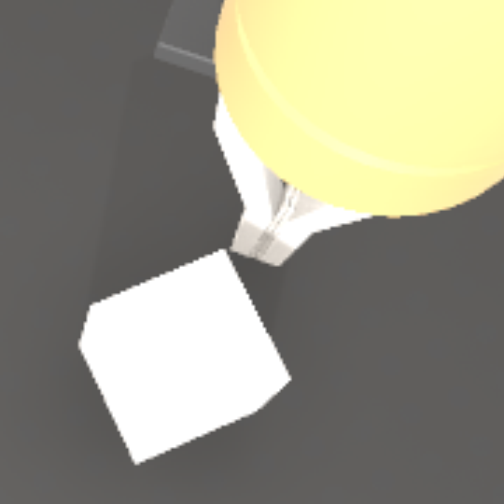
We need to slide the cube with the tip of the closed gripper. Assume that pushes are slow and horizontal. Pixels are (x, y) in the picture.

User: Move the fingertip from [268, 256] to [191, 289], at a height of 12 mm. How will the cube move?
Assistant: It slides, and turns counterclockwise by about 20° (seen from above).
